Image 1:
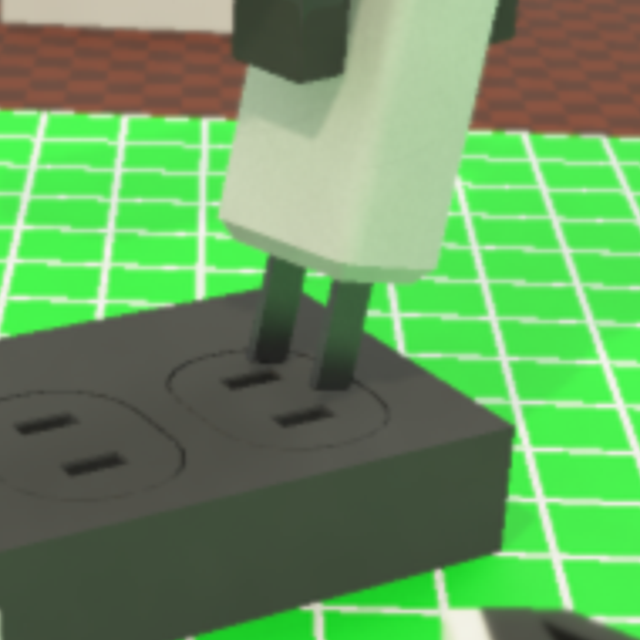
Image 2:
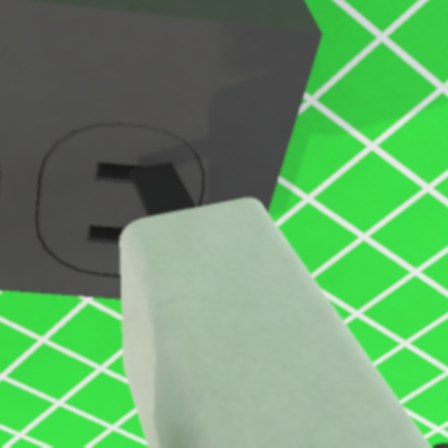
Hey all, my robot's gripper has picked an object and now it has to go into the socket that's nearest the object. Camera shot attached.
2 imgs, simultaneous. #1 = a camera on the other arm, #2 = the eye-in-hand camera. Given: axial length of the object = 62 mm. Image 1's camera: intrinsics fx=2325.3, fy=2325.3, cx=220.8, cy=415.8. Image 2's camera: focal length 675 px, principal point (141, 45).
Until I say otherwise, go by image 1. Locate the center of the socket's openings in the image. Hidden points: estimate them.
(277, 397)
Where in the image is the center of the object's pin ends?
(296, 375)
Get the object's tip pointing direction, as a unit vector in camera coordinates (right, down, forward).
[-0.20, 0.95, 0.22]
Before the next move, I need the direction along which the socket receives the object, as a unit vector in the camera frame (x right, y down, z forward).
[-0.05, 0.90, 0.43]
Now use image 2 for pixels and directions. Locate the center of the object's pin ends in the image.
(150, 202)
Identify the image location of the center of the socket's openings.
(118, 205)
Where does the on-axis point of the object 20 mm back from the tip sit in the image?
(196, 300)
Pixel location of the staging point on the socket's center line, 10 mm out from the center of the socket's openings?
(118, 254)
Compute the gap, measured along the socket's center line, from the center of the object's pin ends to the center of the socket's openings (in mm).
1.3
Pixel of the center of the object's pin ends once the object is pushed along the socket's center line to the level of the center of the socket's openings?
(150, 196)
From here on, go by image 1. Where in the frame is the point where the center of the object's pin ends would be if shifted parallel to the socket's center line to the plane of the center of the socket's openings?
(296, 384)
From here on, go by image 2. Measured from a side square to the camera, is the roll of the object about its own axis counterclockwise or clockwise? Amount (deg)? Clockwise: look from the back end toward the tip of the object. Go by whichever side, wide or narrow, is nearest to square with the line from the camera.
20 degrees clockwise
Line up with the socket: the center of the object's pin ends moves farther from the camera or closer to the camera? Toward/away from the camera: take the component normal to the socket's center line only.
Farther
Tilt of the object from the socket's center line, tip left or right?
Left
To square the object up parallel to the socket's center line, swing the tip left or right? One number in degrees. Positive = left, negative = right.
-15
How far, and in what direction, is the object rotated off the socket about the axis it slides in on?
8 degrees counterclockwise
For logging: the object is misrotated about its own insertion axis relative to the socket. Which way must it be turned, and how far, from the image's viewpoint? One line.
clockwise 8 degrees
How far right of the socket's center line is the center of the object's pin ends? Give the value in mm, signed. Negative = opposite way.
4.8
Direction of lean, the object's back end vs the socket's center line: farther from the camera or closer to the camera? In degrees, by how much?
4 degrees closer
